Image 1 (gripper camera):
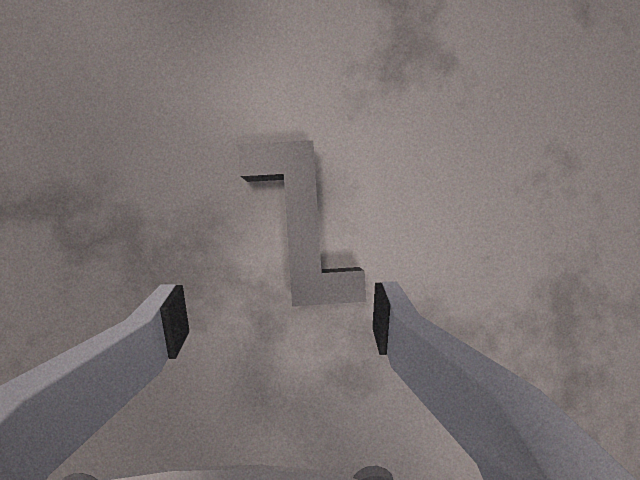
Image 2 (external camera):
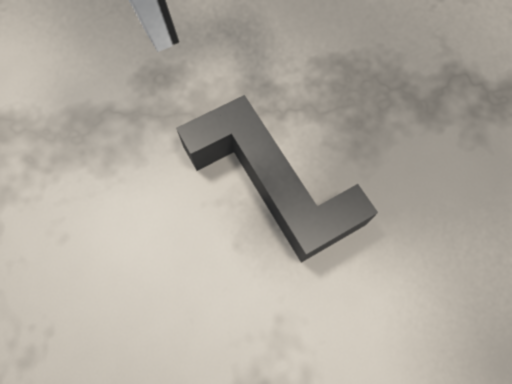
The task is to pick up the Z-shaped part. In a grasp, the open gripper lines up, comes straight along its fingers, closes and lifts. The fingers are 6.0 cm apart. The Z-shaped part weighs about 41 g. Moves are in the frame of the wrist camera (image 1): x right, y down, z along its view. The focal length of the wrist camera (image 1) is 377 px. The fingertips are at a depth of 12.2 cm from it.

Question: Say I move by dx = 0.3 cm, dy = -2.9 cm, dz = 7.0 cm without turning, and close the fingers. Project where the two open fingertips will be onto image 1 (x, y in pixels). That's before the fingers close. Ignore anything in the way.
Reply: (241, 226) and (359, 225)

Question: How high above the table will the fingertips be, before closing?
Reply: 2.5 cm

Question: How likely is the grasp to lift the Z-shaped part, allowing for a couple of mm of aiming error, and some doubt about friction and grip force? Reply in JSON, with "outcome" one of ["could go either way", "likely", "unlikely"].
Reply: {"outcome": "could go either way"}
